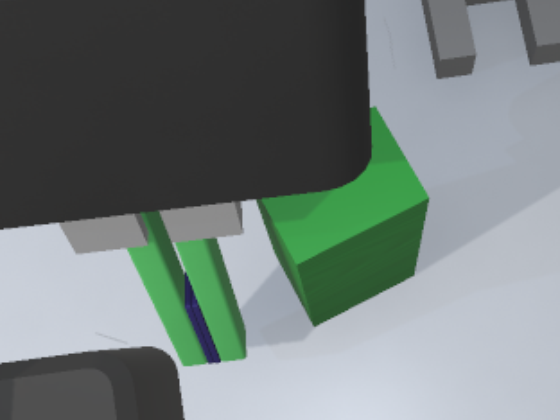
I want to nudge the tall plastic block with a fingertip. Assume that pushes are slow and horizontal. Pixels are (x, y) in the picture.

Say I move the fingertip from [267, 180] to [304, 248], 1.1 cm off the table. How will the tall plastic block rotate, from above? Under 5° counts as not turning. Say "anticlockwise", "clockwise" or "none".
anticlockwise
